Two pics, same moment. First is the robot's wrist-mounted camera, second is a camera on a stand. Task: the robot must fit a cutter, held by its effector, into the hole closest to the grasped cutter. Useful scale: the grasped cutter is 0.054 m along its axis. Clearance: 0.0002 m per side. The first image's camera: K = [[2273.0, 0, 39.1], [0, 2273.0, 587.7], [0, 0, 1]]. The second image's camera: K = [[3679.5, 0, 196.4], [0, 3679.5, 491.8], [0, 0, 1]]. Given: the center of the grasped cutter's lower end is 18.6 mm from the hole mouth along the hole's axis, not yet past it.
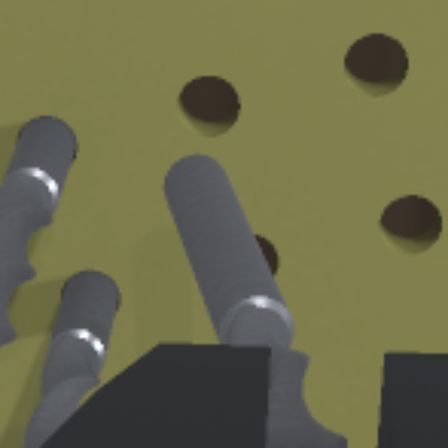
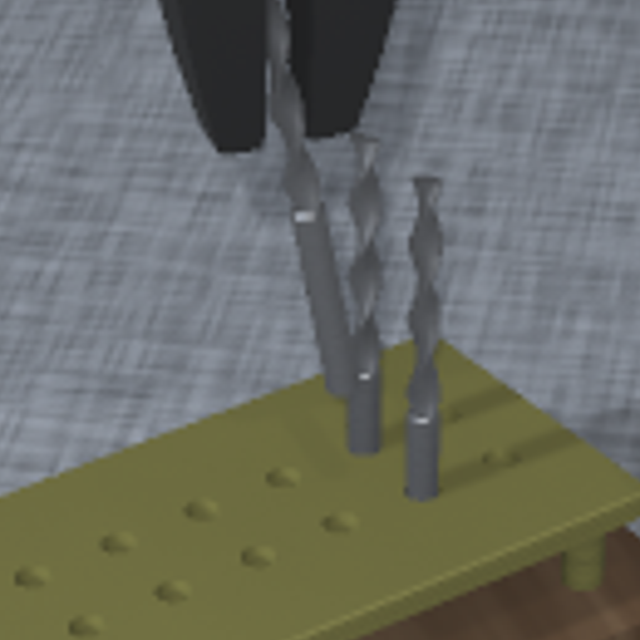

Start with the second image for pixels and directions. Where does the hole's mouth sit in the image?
(341, 523)

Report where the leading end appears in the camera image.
(344, 388)

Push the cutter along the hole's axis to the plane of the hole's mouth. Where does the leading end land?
(344, 527)

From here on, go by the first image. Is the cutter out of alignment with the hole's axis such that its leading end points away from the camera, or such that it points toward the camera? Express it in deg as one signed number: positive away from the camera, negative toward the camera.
1.8

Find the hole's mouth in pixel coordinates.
(208, 106)

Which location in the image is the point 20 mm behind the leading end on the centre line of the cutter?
(244, 303)

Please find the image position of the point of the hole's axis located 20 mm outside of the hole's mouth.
(193, 204)

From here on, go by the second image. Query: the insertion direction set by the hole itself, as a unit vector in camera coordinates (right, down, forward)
[0.02, 0.83, 0.56]

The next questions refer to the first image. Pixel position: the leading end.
(194, 183)

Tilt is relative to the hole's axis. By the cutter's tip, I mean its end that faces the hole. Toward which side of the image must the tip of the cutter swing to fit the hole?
Right

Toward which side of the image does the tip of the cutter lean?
Left

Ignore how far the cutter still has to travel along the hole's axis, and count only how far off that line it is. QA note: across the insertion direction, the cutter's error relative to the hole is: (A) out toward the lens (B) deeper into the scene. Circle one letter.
A

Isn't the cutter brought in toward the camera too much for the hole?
Yes

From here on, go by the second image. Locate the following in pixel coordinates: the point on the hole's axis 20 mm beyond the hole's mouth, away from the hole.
(341, 374)

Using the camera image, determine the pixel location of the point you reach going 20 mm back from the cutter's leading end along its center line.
(313, 240)

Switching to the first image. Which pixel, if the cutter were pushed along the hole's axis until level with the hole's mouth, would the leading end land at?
(208, 94)

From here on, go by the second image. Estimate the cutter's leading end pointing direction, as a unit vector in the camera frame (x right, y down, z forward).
[0.19, 0.77, 0.61]

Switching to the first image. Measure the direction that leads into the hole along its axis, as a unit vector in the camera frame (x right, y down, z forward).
[0.11, -0.48, 0.87]
